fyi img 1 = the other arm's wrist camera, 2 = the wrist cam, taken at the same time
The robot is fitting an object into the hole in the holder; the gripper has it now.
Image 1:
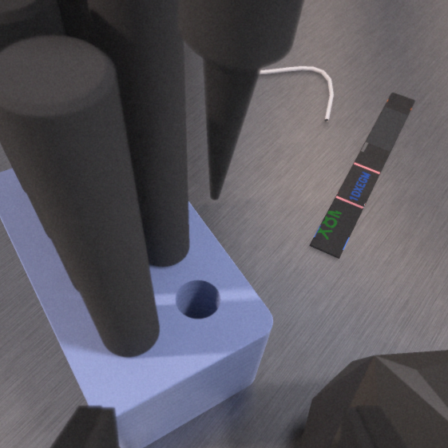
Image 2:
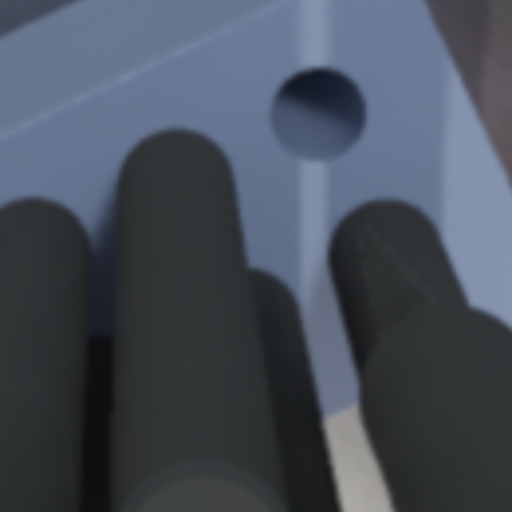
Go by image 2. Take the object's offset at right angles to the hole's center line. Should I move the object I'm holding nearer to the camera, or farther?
I should move it farther.
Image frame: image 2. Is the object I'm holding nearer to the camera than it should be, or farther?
It's nearer than it should be.
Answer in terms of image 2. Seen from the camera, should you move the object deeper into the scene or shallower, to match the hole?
Deeper
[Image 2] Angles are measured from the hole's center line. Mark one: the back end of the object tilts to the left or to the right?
right
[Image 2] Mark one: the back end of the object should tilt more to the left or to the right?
left
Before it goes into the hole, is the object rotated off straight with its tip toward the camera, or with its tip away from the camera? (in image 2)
It's rotated with its tip away from the camera.
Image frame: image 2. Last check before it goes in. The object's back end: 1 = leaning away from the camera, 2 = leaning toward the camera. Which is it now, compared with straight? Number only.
2
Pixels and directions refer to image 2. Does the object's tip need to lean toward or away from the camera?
It needs to lean toward the camera.
